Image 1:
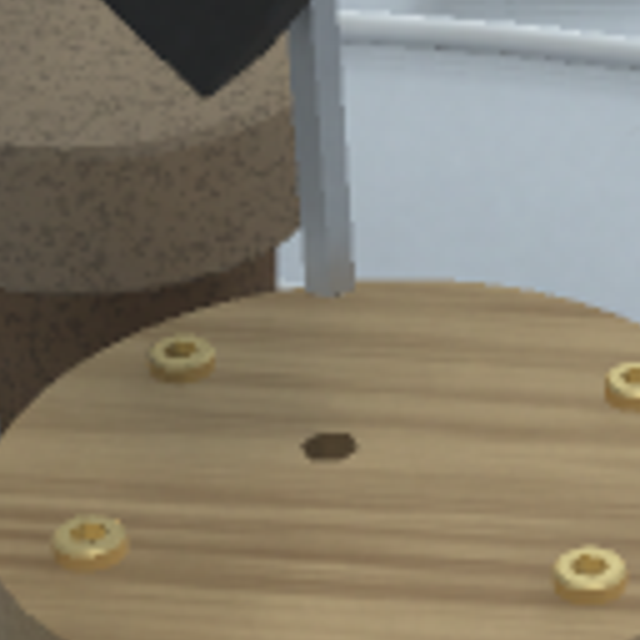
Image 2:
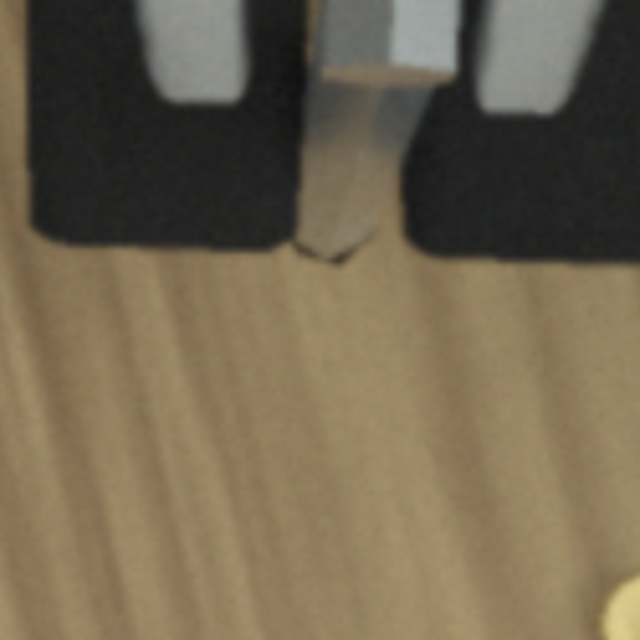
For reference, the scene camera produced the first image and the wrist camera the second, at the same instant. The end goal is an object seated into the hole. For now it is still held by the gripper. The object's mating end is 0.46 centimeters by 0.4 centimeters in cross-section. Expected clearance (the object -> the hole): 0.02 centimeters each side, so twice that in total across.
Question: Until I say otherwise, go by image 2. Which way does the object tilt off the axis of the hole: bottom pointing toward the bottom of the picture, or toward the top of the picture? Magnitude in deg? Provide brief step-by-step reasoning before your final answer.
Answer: Bottom at (328, 212)
50 mm back along its center line: (378, 41)
If it were straight, that would be at (378, 41)
The difference has a component of 0.0 px toward the bottom of the picture
At about 30.53 px/mm, that's 0.0 / 30.53 = 0.0 mm
Its rear end leans asin(0.0 / 50) = 0° that way
Answer: 0°
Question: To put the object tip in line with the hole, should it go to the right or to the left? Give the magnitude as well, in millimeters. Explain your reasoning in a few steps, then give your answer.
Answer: Bottom at (328, 212), hole at (329, 219)
Gap along the axis ≈ 15.8 mm
Pushed straight in, it lands at (318, 246)
Its miss has a component of 11.2 px to the left
Scale that way ≈ 19.0 px/mm
Offset = 11.2 / 19.0 = 0.6 mm
Answer: 0.6 mm right
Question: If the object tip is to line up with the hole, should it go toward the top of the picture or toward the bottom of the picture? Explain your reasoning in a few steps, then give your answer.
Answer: Bottom at (328, 212), hole at (329, 219)
Gap along the axis ≈ 15.8 mm
Pushed straight in, it lands at (318, 246)
Its miss has a component of 26.9 px toward the bottom of the picture
Scale that way ≈ 19.19 px/mm
Offset = 26.9 / 19.19 = 1.4 mm
Answer: up
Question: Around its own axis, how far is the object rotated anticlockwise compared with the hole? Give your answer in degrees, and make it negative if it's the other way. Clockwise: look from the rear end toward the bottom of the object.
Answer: -16
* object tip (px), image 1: (330, 286)
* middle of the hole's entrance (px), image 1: (329, 446)
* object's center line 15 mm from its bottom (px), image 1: (318, 118)
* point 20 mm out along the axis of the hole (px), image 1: (314, 234)
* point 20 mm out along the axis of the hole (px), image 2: (343, 171)
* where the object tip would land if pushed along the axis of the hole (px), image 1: (341, 453)
